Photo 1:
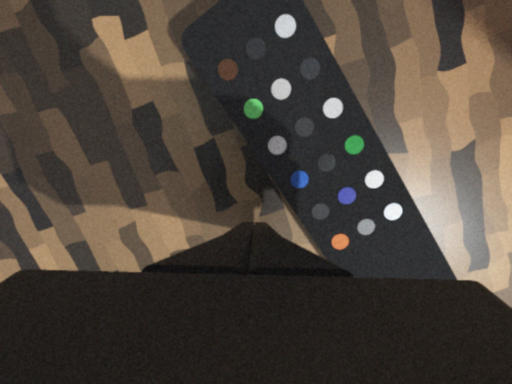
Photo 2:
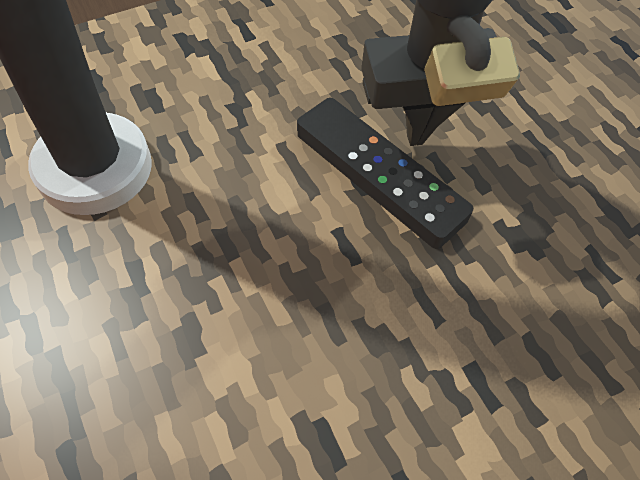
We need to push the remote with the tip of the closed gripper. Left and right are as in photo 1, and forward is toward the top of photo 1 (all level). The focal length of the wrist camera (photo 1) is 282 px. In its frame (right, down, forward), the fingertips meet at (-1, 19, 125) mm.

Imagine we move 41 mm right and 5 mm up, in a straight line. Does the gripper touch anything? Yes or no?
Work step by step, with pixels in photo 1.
Path of the gripper's tip: (254, 233) to (351, 240)
Height above the table: 10 mm to 15 mm
After 16 mm, a finger hits the remote at (306, 227).
Answer: Yes
